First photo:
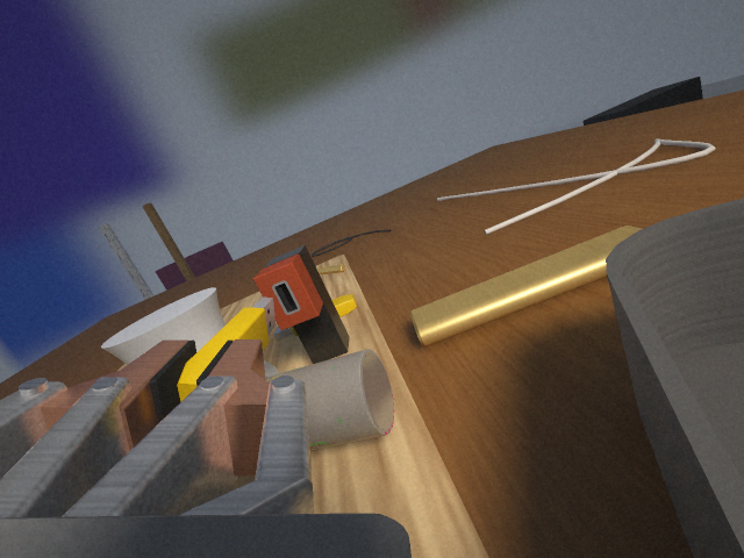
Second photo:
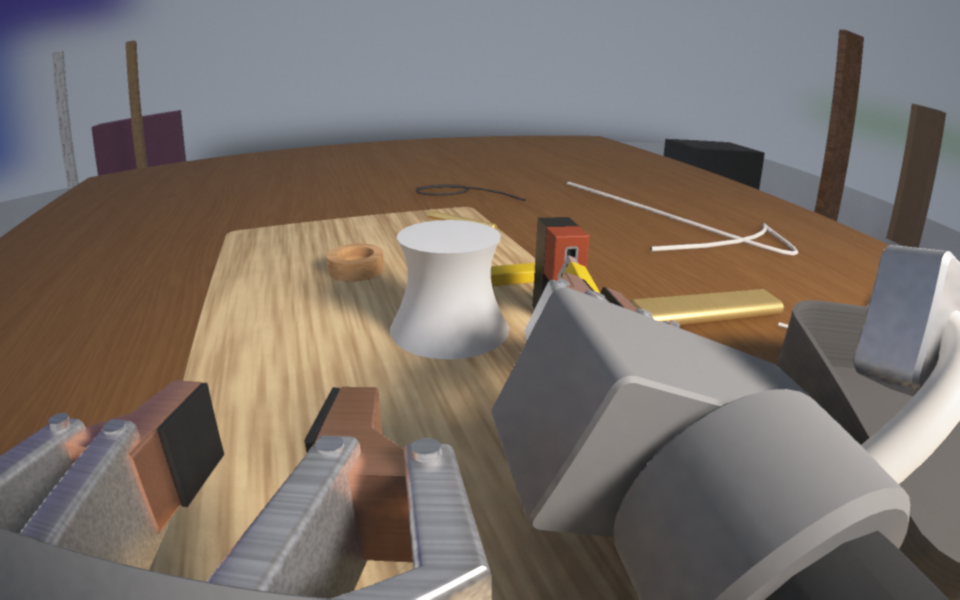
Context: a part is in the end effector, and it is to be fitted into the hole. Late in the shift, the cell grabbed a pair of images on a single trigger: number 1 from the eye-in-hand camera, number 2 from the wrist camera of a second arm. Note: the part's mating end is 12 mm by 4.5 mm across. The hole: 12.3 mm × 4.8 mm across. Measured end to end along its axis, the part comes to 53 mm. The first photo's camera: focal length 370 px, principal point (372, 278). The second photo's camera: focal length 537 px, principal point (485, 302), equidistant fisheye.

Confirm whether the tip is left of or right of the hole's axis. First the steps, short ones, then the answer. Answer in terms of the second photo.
Tip at (566, 267), hole at (570, 260)
Gap along the axis ≈ 8.9 mm
Pushed straight in, it lands at (560, 260)
Its miss has a component of 10.2 px left
Scale that way ≈ 1.9 px/mm
Offset = 10.2 / 1.9 = 5.4 mm
=> Left
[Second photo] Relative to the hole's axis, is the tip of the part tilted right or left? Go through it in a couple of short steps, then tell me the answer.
Tip at (566, 267)
10 mm back along its center line: (570, 275)
If it were straight, that would be at (573, 275)
The difference has a component of 2.8 px left
At about 2.02 px/mm, that's 2.8 / 2.02 = 1.4 mm
Its rear end leans asin(1.4 / 10) = 8° that way, so its tip points right
=> Right
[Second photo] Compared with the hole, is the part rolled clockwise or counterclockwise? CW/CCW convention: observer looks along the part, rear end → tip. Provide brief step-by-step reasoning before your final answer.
Across its tip, its midline runs from (560, 278) to (571, 256)
Matched to the hole, that would run from (565, 278) to (567, 255)
So it's rolled about 22° clockwise
=> Clockwise
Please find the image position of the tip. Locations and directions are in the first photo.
(269, 311)
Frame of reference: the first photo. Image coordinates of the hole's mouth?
(286, 297)
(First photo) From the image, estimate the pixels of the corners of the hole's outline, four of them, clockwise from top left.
(274, 287), (284, 282), (298, 308), (287, 312)
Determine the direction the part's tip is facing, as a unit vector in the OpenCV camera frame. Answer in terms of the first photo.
[0.12, -0.35, 0.93]
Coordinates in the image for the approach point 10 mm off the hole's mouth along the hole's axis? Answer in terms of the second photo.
(577, 267)
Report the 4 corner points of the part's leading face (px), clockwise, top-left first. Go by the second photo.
(567, 255), (576, 258), (564, 279), (556, 276)
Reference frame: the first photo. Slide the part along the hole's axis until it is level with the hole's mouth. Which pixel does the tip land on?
(274, 302)
